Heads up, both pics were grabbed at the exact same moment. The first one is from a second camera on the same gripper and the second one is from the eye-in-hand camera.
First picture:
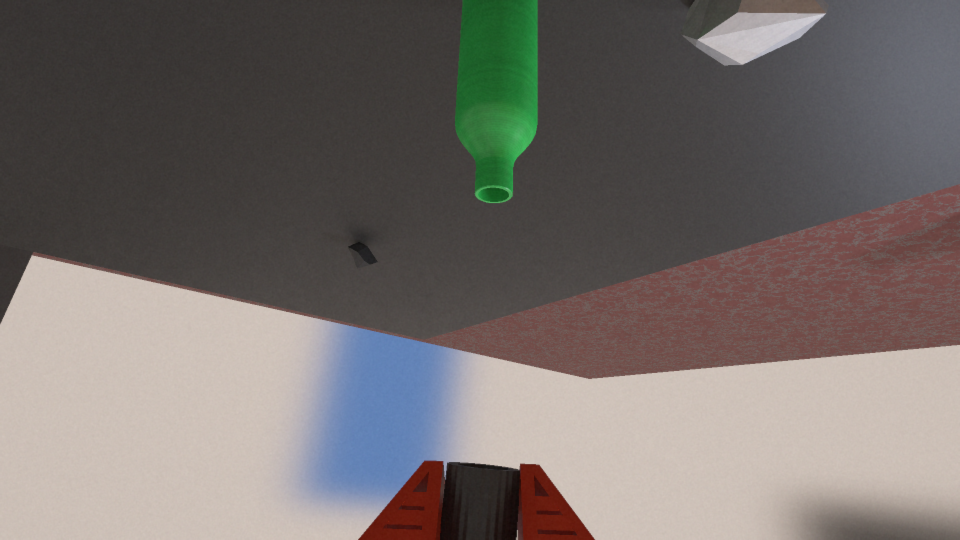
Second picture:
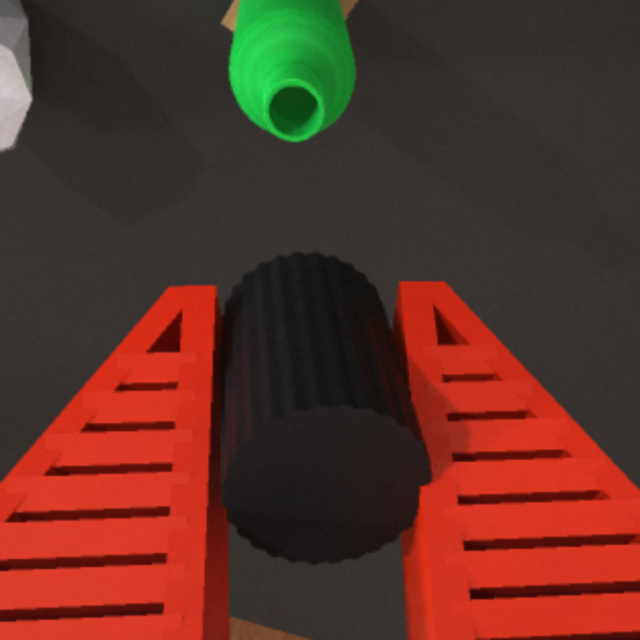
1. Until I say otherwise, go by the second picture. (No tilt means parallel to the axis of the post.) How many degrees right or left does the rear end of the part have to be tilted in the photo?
3° left.

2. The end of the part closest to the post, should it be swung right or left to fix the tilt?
It should be swung right.

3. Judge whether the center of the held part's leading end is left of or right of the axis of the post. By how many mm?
0.2 mm right

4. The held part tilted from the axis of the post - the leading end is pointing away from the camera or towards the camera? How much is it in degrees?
0°

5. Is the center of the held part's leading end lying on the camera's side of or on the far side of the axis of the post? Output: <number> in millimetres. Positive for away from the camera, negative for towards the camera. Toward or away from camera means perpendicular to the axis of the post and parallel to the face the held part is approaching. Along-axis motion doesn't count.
0.0

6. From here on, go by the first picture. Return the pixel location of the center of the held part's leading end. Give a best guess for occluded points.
(483, 466)

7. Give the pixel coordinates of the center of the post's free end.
(493, 195)

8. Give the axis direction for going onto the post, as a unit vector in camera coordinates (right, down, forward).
[0.04, -0.95, 0.31]

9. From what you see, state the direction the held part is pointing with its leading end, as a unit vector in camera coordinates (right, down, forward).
[0.09, -0.95, 0.31]

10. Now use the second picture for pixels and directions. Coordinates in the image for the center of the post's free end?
(294, 111)

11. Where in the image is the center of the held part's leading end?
(304, 326)

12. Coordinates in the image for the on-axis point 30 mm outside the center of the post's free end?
(296, 174)

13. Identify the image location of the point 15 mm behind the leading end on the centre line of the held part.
(315, 405)

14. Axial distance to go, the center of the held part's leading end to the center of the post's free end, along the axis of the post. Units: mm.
74.4 mm

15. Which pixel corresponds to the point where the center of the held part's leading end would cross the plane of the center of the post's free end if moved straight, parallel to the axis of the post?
(295, 111)

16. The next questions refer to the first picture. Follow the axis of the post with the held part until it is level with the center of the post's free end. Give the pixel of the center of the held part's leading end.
(493, 195)
